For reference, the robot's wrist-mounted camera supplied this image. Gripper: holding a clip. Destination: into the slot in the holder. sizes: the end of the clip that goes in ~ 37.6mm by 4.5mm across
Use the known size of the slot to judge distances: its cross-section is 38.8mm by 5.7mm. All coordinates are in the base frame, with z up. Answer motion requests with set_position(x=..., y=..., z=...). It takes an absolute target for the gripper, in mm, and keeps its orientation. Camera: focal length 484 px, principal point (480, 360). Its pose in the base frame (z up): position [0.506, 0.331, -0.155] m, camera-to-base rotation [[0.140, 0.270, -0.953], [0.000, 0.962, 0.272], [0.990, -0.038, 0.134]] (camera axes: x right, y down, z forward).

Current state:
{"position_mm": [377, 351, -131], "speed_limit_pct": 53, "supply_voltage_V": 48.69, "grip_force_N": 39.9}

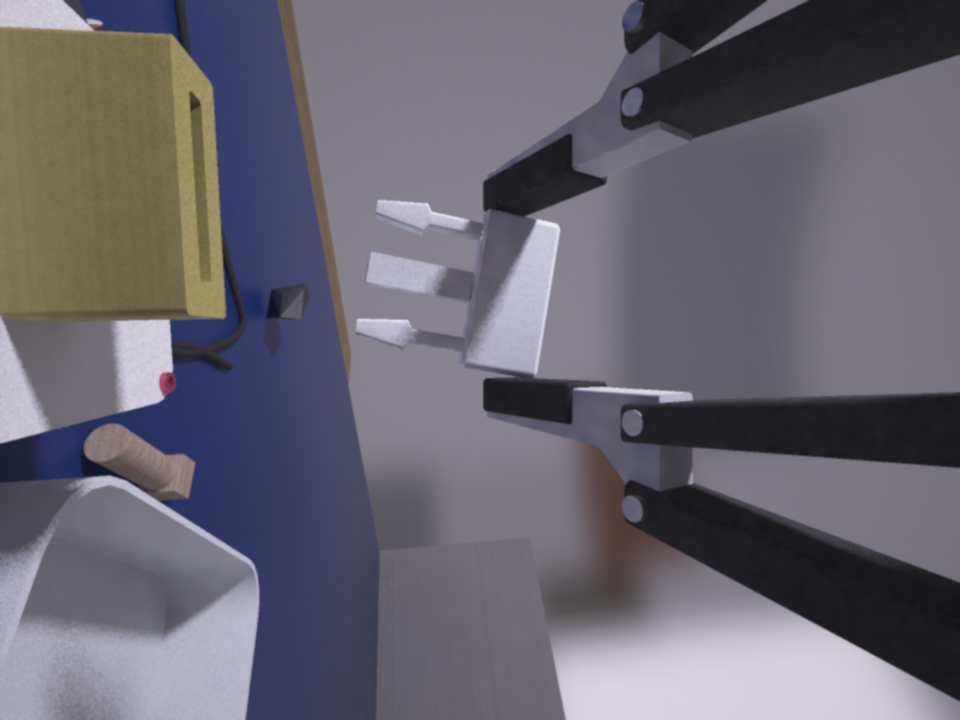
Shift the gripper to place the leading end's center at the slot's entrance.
set_position(x=389, y=334, z=-163)
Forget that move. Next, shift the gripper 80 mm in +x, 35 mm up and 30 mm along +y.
set_position(x=457, y=381, z=-96)
